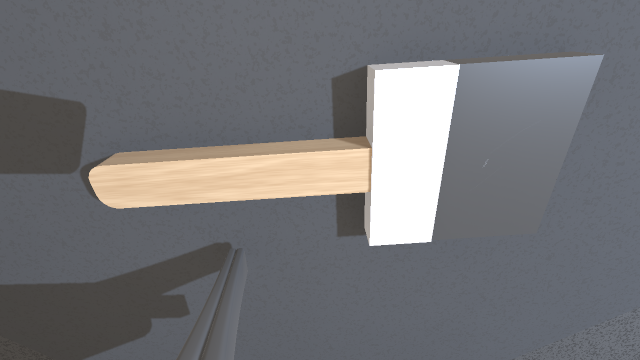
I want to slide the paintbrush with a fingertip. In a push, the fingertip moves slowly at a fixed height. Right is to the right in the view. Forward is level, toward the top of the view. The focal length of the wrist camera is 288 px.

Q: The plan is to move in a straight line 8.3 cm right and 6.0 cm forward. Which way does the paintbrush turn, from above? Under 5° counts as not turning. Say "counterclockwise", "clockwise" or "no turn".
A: no turn

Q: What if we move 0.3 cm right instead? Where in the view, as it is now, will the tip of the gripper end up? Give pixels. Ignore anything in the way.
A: (244, 259)
